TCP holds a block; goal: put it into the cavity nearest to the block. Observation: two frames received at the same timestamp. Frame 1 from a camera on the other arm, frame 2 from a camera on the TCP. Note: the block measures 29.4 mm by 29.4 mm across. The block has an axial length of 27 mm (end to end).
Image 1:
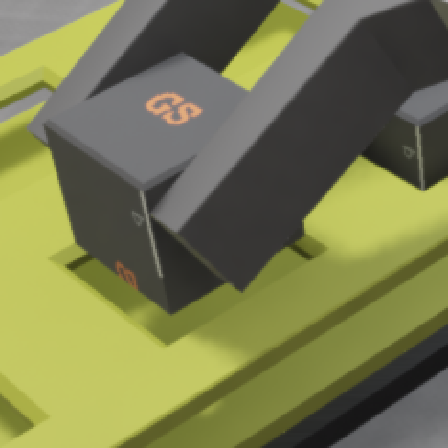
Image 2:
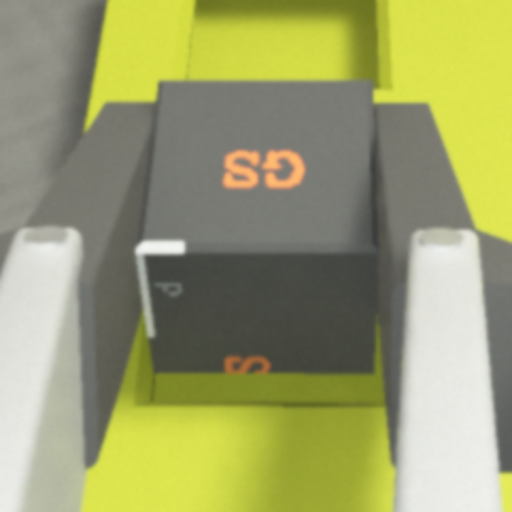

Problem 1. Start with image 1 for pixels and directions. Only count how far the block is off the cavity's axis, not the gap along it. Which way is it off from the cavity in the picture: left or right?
Right
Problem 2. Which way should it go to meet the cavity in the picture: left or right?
Left
